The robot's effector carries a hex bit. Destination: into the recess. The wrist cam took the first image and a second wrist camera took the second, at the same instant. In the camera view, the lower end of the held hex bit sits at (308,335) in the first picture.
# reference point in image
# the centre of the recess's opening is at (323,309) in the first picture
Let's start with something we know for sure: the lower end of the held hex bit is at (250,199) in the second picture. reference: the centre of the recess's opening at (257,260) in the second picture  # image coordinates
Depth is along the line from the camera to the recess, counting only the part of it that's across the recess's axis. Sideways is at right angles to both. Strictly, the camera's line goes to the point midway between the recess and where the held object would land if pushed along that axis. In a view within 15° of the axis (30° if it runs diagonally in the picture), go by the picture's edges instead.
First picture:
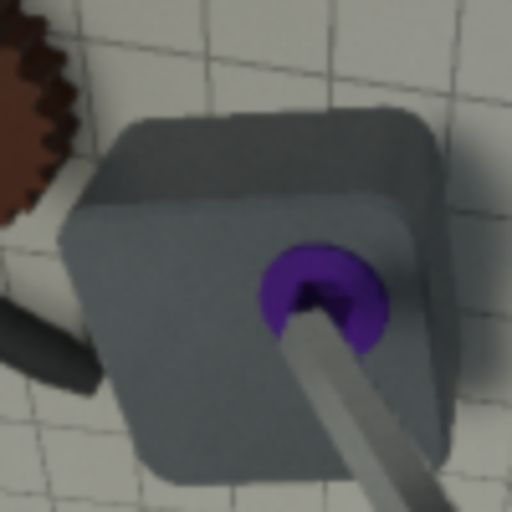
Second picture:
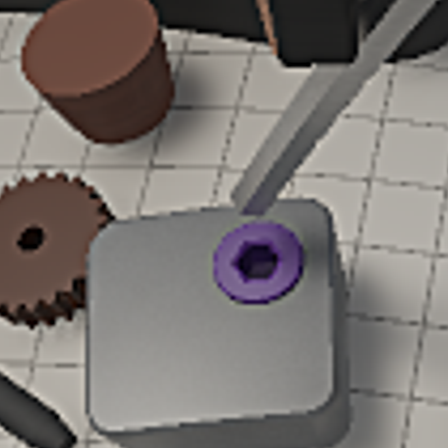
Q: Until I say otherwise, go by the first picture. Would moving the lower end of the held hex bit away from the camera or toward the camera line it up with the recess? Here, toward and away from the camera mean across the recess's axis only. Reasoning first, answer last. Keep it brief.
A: The first picture: tip at (308,335), recess at (323,309)
The second picture: tip at (250,199), recess at (257,260)
Let g be the gap along the axis, d the offset away from the first picture's camera, and s the offset to the right in the first picture
s ≈ -0.8 mm
In the first picture it looks 3.3 mm out along the axis: 0.54 g + 0.84 d = 3.3
In the second picture it looks 9.8 mm out along the axis: 0.43 g - 0.65 d - 0.62 s = 9.8
Solving: g = 14.0 mm, d = -5.1 mm
Answer: away

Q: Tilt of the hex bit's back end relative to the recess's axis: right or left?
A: right

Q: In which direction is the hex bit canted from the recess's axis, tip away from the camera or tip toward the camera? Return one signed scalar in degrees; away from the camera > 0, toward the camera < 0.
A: 10

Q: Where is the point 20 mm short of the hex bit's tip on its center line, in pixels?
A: (369,433)

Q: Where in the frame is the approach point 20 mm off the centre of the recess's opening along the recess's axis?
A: (297,405)

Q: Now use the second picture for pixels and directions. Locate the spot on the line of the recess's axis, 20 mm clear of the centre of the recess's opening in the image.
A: (235,210)

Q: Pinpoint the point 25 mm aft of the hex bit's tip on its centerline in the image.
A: (304,124)

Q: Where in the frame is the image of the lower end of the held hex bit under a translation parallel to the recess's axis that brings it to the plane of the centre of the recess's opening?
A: (264,234)

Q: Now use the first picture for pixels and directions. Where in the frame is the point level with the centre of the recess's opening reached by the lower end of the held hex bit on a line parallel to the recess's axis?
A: (326,272)

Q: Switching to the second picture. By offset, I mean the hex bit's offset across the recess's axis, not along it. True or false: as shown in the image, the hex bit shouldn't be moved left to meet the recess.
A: False
